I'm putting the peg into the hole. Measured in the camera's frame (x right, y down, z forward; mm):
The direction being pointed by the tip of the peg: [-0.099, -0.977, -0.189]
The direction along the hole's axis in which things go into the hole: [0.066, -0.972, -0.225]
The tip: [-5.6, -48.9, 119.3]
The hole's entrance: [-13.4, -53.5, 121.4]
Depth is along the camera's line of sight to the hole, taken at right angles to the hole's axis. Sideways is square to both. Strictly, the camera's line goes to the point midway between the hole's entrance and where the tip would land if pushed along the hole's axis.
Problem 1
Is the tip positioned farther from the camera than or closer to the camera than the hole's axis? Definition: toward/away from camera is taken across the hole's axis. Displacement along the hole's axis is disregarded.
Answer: Closer
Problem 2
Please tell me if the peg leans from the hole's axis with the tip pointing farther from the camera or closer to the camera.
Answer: Farther
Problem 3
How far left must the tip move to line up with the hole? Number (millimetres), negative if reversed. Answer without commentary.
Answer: 7.7
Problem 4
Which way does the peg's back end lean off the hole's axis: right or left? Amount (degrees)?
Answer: 9.2 degrees right
